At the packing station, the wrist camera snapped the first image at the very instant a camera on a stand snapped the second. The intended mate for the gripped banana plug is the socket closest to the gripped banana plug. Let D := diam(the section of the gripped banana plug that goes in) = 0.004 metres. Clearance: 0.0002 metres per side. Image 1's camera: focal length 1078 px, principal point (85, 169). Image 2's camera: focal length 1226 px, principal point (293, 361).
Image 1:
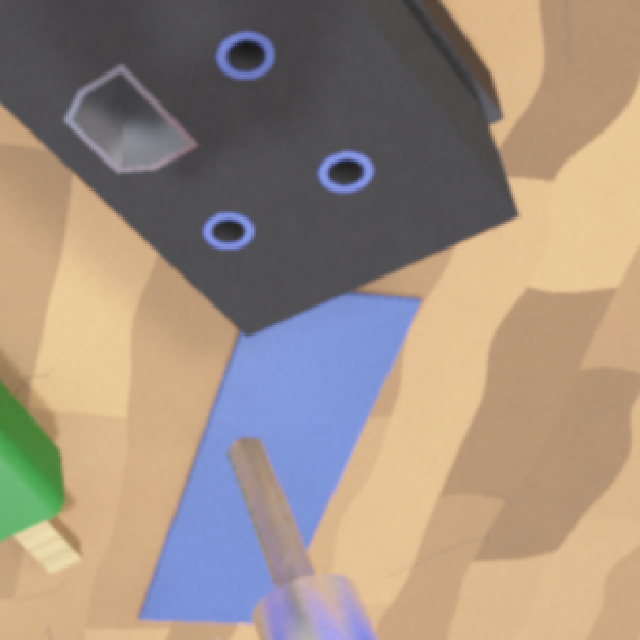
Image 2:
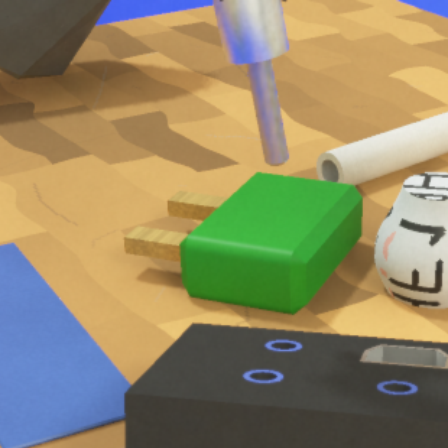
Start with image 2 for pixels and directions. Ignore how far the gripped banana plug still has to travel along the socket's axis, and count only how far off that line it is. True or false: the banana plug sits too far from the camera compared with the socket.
True
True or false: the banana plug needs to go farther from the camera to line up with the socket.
False
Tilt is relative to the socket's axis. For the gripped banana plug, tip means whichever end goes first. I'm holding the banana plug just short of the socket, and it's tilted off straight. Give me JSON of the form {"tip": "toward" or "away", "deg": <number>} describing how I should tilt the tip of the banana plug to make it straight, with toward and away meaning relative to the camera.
{"tip": "toward", "deg": 11.3}
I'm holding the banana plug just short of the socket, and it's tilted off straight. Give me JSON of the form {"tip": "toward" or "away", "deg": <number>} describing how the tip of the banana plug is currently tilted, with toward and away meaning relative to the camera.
{"tip": "away", "deg": 11.3}
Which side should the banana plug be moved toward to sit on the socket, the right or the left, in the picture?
right
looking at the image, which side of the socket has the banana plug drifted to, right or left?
left
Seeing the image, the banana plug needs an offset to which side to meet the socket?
The right
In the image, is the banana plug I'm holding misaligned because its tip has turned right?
Yes
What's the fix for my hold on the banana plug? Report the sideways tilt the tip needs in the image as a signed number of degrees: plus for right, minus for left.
-11.6°
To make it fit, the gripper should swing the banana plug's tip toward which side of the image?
Left
